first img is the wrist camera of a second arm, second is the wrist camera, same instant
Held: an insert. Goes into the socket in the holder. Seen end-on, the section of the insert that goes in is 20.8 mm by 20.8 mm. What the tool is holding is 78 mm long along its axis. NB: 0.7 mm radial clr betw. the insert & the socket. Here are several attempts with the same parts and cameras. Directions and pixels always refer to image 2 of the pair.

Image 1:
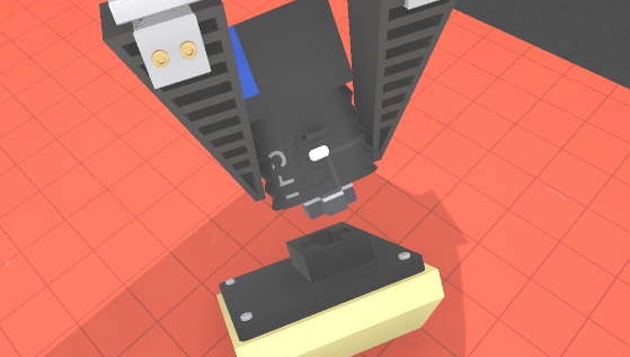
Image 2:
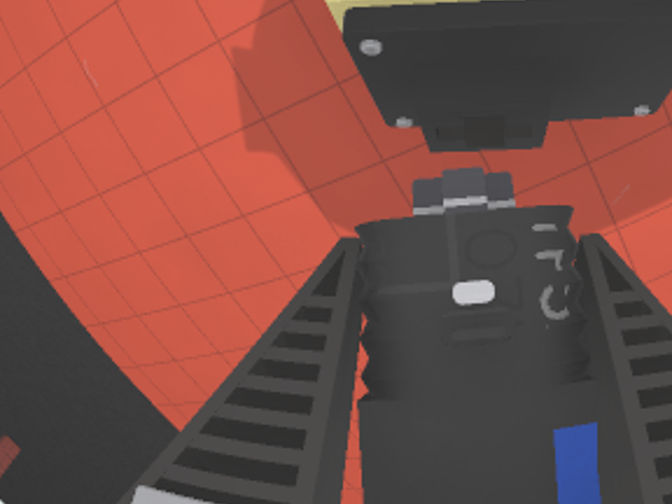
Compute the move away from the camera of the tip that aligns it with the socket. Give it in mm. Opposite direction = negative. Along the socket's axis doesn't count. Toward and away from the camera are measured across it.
4

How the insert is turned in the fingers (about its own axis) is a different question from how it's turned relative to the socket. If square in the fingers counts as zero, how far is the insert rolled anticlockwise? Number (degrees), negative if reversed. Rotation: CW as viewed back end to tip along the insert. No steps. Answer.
0

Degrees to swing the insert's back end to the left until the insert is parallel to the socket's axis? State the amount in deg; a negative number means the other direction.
4

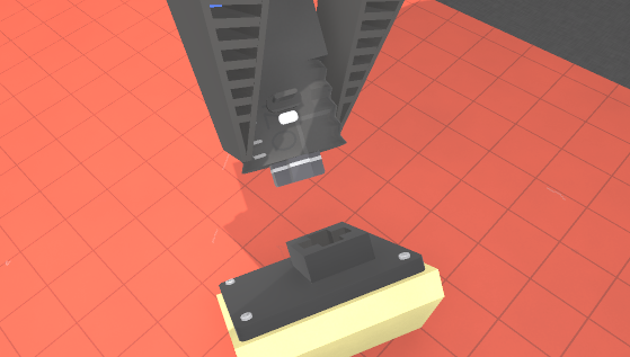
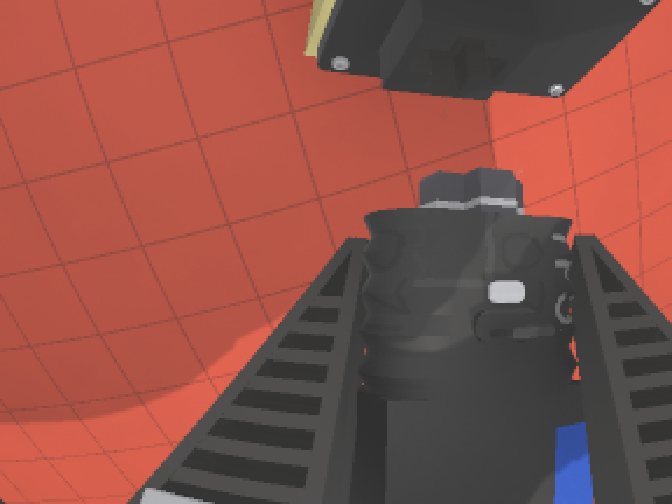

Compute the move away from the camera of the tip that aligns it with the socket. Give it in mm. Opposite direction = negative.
-5

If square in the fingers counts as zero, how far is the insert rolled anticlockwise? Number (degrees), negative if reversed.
-28

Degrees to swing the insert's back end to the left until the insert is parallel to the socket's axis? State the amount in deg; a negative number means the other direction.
-6

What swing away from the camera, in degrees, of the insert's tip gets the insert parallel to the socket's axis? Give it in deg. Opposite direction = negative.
6

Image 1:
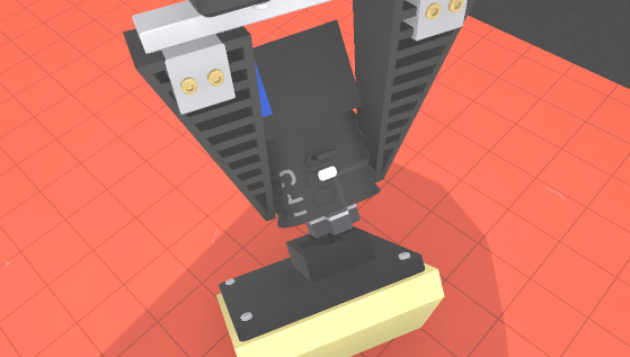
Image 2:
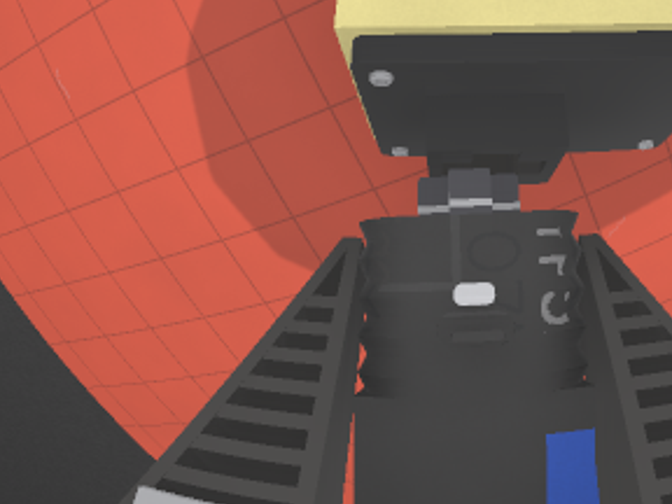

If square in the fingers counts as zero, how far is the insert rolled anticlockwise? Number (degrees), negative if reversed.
0

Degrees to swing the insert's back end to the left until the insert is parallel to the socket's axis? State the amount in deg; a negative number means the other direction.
2

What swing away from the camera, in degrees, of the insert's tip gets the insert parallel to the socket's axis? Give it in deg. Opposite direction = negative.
2

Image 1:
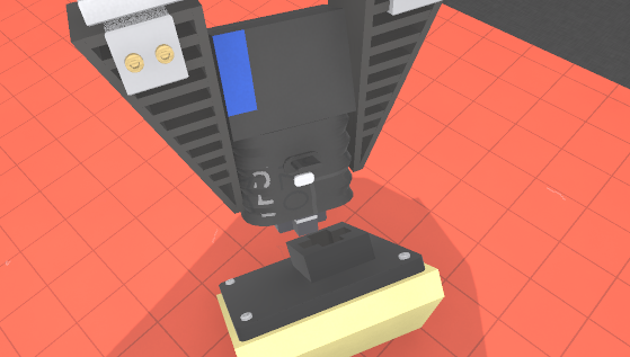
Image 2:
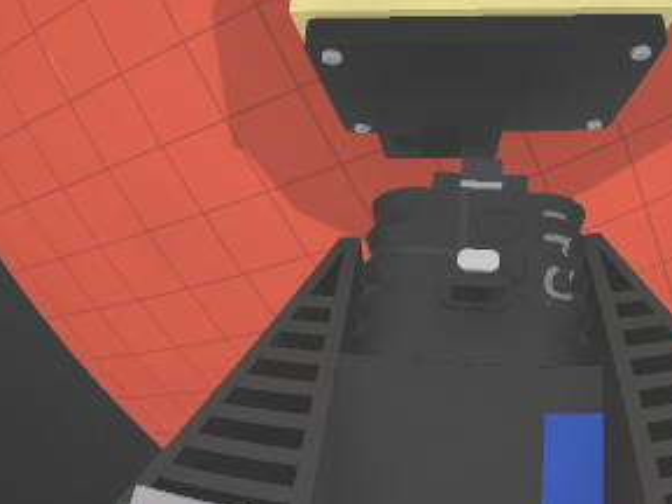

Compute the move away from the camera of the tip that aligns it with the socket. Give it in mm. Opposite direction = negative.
2

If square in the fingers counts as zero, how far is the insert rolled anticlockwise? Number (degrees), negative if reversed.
-1

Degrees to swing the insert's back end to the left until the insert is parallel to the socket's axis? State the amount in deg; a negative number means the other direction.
-4

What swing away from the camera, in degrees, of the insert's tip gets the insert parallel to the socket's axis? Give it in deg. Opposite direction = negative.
-19
